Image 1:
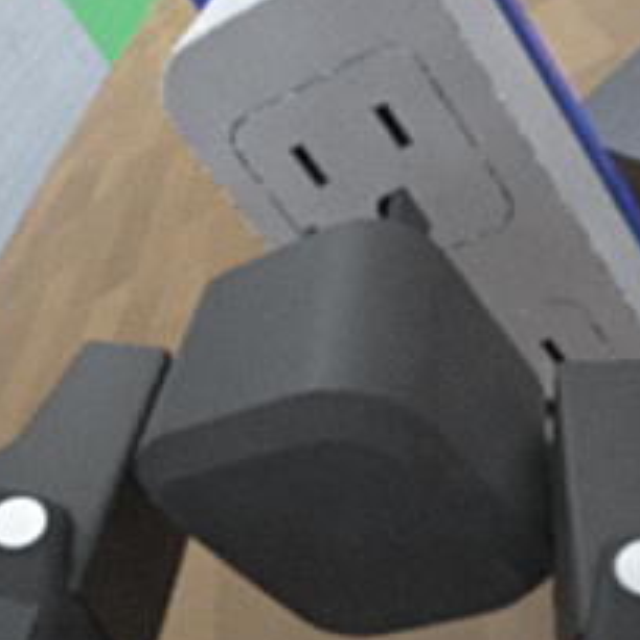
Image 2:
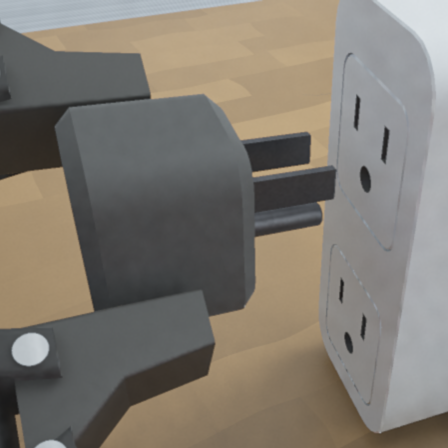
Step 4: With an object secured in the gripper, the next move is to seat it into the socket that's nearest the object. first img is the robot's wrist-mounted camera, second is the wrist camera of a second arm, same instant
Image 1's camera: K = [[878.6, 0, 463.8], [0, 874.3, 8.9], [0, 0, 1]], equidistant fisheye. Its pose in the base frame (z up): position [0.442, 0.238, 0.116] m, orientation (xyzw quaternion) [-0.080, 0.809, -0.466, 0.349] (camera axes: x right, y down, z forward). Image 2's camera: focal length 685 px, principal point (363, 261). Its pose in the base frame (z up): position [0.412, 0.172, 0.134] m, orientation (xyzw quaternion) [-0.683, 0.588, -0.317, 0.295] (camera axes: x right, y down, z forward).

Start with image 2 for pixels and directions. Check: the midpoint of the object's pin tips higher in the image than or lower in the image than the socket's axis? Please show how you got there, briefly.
Leading end at (320, 187), socket at (368, 152)
Gap along the axis ≈ 9.2 mm
Pushed straight in, it lands at (365, 180)
Its miss has a component of 26.6 px toward the bottom of the picture
Scale that way ≈ 5.26 px/mm
Offset = 26.6 / 5.26 = 5.1 mm
=> Lower

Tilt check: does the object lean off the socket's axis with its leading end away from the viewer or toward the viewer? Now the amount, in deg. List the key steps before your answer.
Leading end at (320, 187)
30 mm back along its center line: (159, 214)
If it were straight, that would be at (159, 214)
The difference has a component of 0.0 px toward the viewer
At about 0.62 px/mm, that's 0.0 / 0.62 = 0.0 mm
Its tail end leans asin(0.0 / 30) = 0° that way
=> 0°

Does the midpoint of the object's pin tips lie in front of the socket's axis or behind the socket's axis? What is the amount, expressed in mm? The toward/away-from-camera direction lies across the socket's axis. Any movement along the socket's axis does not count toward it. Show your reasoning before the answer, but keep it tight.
Image 2: leading end at (320, 187), socket at (368, 152)
Image 1: leading end at (389, 253), socket at (372, 176)
Let g be the gap along the axis, d the offset away from image 2's camera, and s the offset downward in image 2
s ≈ 5.1 mm
In image 2 it looks 9.8 mm out along the axis: 0.92 g + 0.39 d - 0.01 s = 9.8
In image 1 it looks 9.0 mm out along the axis: 0.56 g + 0.8 d + 0.2 s = 9.0
Solving: g = 9.2 mm, d = 3.5 mm
=> Behind, 3.5 mm

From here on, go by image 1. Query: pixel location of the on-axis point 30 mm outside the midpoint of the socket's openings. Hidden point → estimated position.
(339, 336)

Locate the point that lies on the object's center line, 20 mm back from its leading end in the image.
(372, 369)

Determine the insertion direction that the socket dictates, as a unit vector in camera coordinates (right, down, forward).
[0.02, -0.38, 0.92]

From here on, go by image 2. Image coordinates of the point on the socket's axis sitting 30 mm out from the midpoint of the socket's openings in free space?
(210, 176)

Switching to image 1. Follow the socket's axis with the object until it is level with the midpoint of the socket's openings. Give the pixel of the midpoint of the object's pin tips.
(396, 210)
